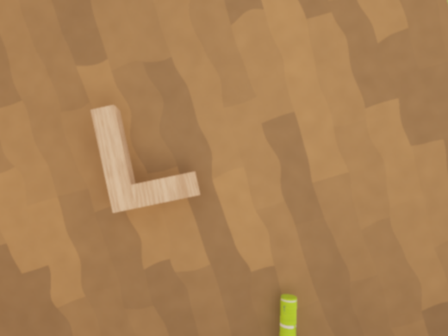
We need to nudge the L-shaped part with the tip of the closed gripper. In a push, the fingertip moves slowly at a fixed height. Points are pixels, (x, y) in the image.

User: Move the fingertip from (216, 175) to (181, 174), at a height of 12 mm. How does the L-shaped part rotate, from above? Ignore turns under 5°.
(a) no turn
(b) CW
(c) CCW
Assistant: a

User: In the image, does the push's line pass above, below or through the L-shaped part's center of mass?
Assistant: Through it

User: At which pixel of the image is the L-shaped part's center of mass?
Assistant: (135, 171)

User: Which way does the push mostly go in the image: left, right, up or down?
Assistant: left
